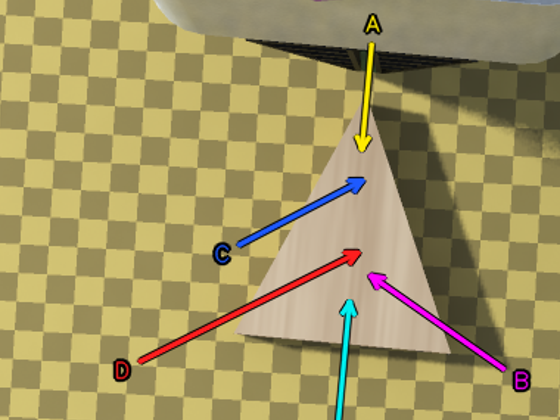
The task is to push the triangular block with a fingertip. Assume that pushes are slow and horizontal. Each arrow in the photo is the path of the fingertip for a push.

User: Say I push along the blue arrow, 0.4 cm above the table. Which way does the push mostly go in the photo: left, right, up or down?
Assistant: right

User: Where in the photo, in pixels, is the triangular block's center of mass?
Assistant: (350, 261)

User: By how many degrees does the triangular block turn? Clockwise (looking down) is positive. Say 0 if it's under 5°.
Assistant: 18
